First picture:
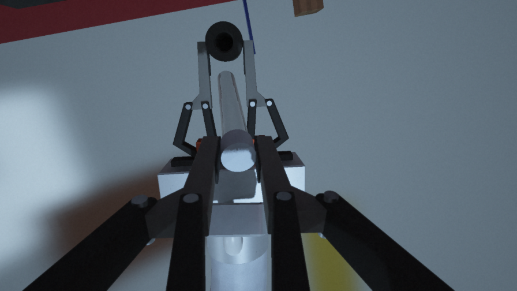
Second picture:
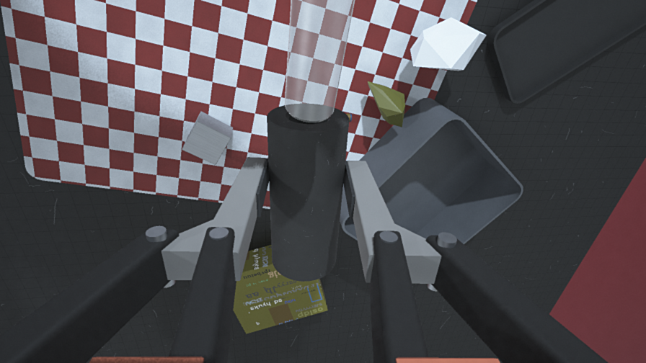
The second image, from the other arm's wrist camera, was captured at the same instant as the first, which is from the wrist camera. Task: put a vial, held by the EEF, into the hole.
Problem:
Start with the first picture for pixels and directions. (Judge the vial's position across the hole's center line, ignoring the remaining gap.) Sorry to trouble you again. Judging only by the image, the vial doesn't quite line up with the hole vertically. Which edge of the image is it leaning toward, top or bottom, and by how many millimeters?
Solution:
Bottom, 27.5 mm
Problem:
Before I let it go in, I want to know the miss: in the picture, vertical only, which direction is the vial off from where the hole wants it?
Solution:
Down
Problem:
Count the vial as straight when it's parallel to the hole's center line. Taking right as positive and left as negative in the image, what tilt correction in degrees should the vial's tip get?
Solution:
5°
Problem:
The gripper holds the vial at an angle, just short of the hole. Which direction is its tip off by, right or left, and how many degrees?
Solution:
Left, 5 degrees
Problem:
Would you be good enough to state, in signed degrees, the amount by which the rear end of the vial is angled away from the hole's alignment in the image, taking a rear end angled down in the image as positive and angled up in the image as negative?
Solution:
+16°
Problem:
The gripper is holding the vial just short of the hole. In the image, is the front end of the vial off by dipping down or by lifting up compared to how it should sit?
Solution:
up
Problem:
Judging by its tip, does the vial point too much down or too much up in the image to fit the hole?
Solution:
up
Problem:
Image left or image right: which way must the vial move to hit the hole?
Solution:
Image left
